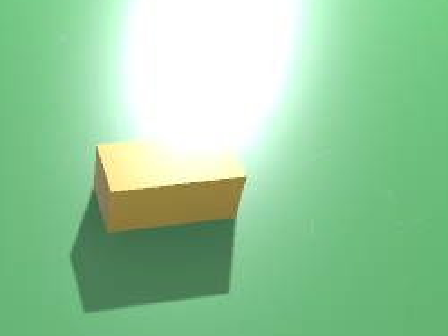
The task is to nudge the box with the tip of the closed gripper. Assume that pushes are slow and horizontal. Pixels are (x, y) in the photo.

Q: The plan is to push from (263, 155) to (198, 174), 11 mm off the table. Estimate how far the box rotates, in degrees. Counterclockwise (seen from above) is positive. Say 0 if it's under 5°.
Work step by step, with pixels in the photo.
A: In the photo, it goes mostly left.
The center of mass is at (166, 181).
The push's line passes through the center of mass.
Pushing left, through the center of mass, slides it with almost no turn.
Answer: 0
